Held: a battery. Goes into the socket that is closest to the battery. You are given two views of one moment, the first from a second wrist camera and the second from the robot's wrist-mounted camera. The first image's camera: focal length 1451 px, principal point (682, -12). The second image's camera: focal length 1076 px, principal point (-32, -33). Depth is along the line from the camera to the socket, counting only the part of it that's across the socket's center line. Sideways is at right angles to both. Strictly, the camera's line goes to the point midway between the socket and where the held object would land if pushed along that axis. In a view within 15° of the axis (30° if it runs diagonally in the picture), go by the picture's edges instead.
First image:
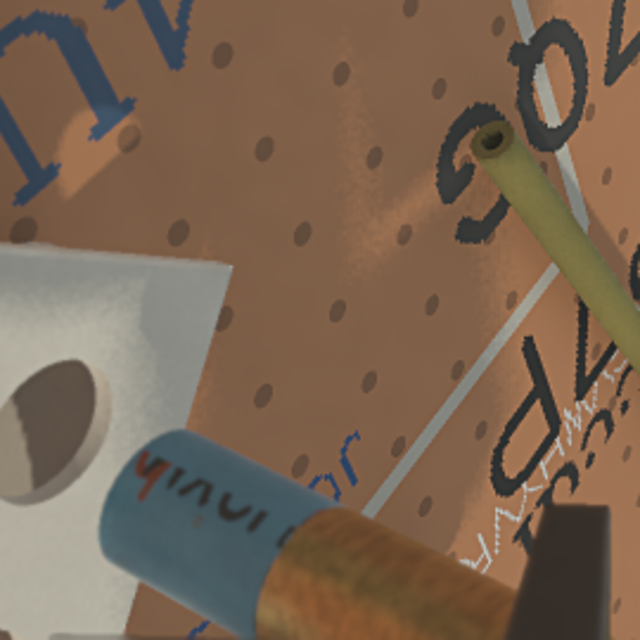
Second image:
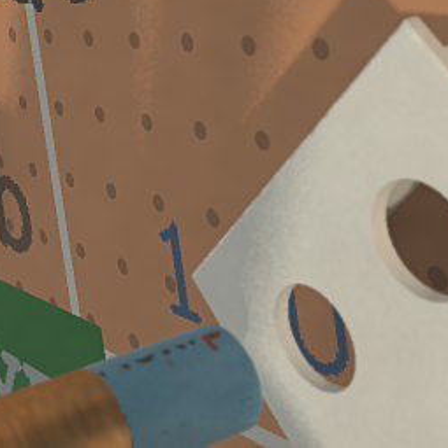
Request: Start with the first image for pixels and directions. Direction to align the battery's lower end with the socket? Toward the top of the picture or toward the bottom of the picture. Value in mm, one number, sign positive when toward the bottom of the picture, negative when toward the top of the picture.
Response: -0.9
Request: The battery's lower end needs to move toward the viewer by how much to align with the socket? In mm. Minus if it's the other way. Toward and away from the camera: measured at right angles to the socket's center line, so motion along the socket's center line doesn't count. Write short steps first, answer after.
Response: The first image: leading end at (153, 496), socket at (51, 432)
The second image: leading end at (228, 375), socket at (313, 337)
Let g be the gap along the axis, d the offset away from the first image's camera, and s the offset downward in the first image
s ≈ 0.9 mm
In the first image it looks 8.8 mm out along the axis: 0.71 g + 0.7 d = 8.8
In the second image it looks 0.2 mm across the axis (down is positive): -0.99 d + 0.17 s = 0.2
Solving: g = 12.4 mm, d = 0.0 mm
Final answer: 0.0
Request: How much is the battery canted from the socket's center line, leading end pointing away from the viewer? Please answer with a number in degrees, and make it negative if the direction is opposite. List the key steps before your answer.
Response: If it were straight, the battery would be seen about 49° from end-on
It's seen about 51° from end-on
Its rear end leans 51 - 49 = 2° away from the viewer, so its leading end points toward the viewer
Final answer: -2
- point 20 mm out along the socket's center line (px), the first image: (232, 519)
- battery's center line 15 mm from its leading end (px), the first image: (302, 575)
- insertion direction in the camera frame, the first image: [-0.86, -0.17, 0.47]
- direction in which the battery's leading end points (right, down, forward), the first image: [-0.86, -0.21, 0.46]
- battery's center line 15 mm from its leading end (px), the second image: (105, 422)
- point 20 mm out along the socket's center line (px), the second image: (163, 400)
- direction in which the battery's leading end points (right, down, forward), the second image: [0.88, -0.12, 0.46]
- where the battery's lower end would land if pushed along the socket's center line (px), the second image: (318, 337)
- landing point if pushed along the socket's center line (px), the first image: (44, 442)
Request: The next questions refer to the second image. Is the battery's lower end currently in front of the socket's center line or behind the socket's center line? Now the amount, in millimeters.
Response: 0.9 mm in front
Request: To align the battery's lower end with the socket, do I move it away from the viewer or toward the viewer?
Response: away
